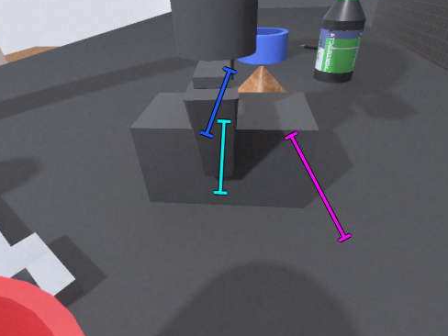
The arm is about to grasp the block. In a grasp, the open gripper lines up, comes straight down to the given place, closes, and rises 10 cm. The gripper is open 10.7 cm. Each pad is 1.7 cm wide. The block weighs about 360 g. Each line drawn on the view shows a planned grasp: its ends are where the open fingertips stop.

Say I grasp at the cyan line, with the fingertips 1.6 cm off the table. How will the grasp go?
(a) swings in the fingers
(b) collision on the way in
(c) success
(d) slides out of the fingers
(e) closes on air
c
